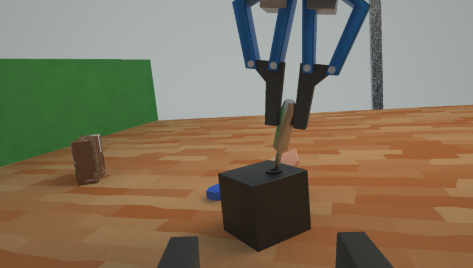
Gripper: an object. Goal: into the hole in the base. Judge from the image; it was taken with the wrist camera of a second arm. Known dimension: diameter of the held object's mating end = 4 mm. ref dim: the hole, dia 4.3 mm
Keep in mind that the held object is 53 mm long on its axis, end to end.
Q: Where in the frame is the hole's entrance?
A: (273, 169)
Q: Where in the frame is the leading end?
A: (275, 168)
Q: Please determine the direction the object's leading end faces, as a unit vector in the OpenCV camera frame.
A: [-0.12, 0.88, 0.45]
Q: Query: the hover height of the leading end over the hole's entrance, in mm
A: 0.9 mm
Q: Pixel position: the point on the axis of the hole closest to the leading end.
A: (273, 168)
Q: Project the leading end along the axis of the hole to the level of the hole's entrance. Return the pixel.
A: (276, 170)
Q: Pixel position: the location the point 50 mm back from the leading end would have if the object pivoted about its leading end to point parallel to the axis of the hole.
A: (270, 99)
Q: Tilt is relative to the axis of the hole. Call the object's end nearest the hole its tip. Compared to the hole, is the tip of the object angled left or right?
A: Left.
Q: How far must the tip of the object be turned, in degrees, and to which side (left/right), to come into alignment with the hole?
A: 14 degrees, right
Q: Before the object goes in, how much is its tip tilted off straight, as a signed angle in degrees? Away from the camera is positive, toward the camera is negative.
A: +17°
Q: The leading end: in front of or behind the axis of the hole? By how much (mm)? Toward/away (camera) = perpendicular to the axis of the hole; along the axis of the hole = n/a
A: Hard to tell from this view: probably between 7.0 mm in front and 5.0 mm behind. I'd look again from closer, or from another side.
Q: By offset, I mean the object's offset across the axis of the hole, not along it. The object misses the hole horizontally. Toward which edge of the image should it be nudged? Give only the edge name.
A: left
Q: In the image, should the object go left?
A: Yes
